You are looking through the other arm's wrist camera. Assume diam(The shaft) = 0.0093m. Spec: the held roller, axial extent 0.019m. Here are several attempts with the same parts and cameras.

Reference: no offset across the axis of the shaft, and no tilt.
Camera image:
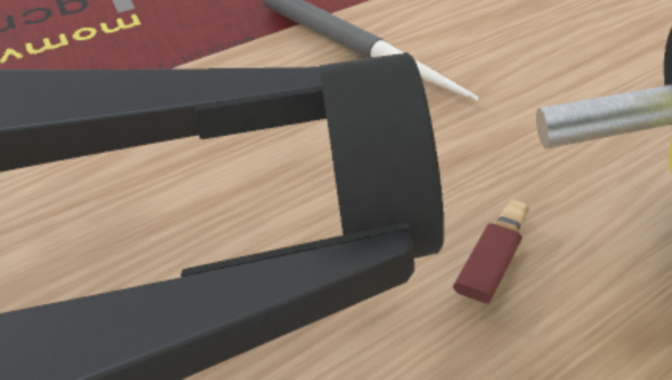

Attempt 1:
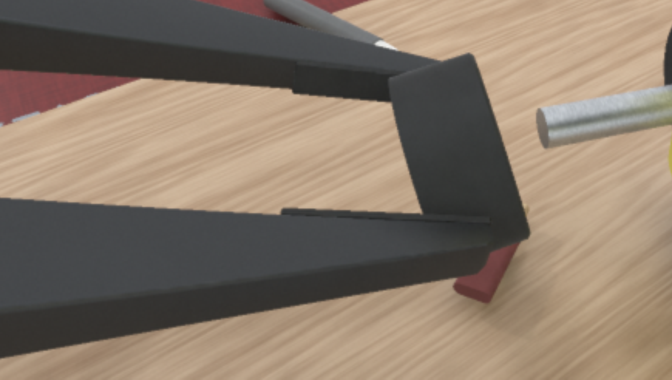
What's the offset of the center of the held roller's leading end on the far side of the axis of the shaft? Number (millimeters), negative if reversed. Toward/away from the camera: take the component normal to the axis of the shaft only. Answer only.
2
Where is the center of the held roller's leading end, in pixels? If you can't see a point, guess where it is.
(501, 143)

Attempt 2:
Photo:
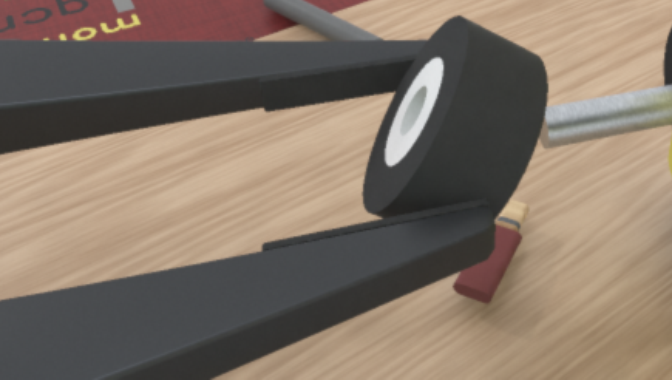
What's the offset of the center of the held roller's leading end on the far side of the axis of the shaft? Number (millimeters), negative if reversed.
-7
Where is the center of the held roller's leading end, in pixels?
(493, 146)
